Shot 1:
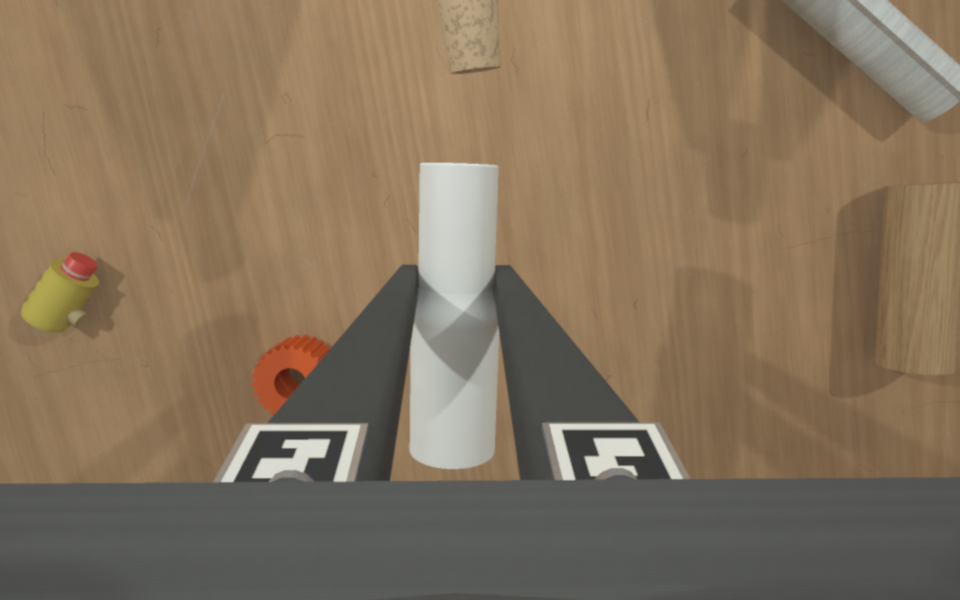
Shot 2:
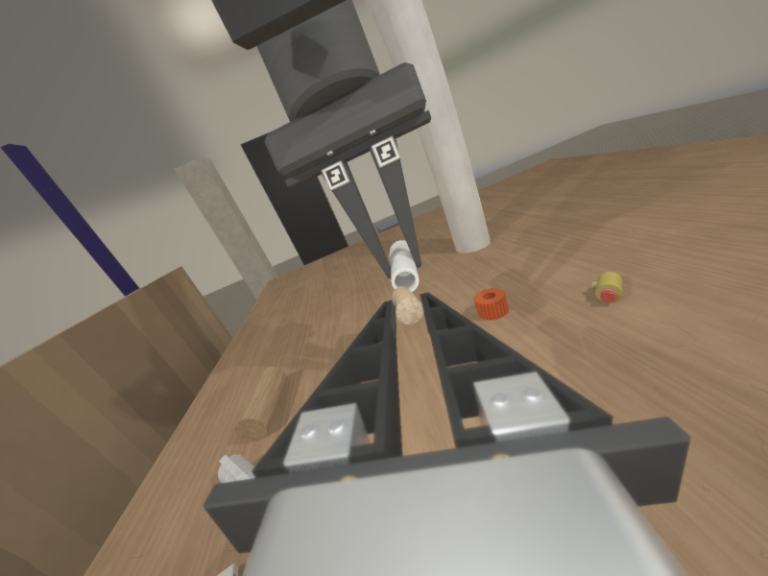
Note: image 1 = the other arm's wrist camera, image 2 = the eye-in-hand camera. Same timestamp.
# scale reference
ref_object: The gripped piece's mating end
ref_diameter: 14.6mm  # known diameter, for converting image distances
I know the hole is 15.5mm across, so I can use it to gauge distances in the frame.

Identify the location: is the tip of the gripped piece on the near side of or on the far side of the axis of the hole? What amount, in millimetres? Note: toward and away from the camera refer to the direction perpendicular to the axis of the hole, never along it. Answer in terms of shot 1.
Near side, 0.4 mm
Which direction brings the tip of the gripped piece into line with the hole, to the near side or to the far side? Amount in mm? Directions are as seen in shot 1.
Far side, 0.4 mm
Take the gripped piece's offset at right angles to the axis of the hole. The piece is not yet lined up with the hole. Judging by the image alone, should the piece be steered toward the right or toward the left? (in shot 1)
Toward the left
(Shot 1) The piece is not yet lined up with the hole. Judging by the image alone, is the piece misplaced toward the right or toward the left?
Toward the right
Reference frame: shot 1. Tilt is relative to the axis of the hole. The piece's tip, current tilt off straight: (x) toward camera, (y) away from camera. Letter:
y
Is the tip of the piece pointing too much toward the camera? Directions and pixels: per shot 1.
No
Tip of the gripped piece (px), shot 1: [475, 70]
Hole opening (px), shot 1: [459, 164]
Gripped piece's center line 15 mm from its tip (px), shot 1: [467, 4]
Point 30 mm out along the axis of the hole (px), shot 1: [462, 39]
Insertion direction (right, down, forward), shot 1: [-0.03, 0.98, 0.19]
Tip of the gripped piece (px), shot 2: [401, 295]
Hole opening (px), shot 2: [405, 281]
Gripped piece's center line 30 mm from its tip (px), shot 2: [409, 310]
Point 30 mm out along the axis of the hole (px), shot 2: [407, 298]
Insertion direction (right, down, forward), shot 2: [0.02, -0.39, 0.92]
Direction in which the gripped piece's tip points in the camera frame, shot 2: [-0.09, -0.26, 0.96]
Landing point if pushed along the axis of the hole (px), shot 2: [400, 282]
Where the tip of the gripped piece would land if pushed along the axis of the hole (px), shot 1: [472, 164]
